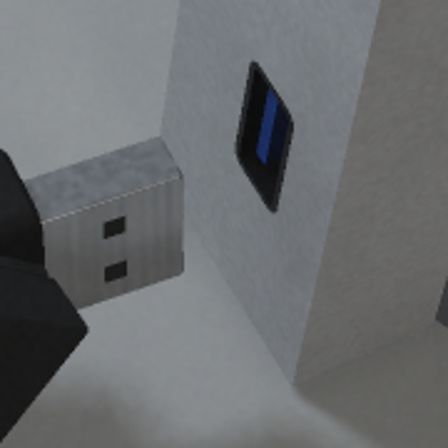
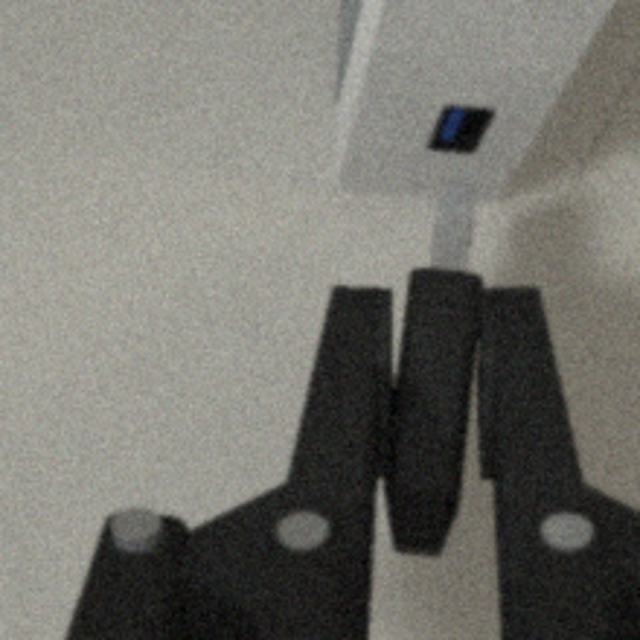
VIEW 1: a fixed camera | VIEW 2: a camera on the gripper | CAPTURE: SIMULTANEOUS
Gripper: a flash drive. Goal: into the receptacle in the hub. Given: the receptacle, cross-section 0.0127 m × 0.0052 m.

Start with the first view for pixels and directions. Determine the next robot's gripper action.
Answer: Tilt the flash drive's rear end 4 deg toward the bottom of the picture and 4 deg nearer to the camera, pivoting on its tip. Turn it 9 deg clockwise, as seen from its rear end. Shift the flash drive 2.0 mm toward the top of the picture and 3.1 mm nearer to the camera. Then slide it straight in.
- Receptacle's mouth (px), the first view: x=263, y=138
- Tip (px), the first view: x=172, y=205
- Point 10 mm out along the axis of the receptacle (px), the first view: x=148, y=186
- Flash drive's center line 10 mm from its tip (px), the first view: x=51, y=246
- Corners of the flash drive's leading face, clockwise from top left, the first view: x=160, y=133, x=184, y=175, x=185, y=275, x=162, y=234
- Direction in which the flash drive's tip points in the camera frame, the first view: [0.93, -0.31, 0.19]
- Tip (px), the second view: x=457, y=199
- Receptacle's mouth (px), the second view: x=460, y=130
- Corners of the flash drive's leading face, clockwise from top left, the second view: x=439, y=179, x=476, y=183, x=473, y=217, x=439, y=213
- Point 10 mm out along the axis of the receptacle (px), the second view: x=459, y=205
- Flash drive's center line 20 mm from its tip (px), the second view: x=439, y=354
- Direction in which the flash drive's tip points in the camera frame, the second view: [0.10, -0.93, 0.35]
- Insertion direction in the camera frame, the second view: [0.00, -0.93, 0.36]
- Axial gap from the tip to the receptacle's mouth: 7.8 mm
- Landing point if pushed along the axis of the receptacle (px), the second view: x=457, y=142
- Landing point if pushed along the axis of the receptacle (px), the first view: x=261, y=167

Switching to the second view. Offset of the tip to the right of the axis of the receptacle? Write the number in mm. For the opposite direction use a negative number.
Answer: -0.3
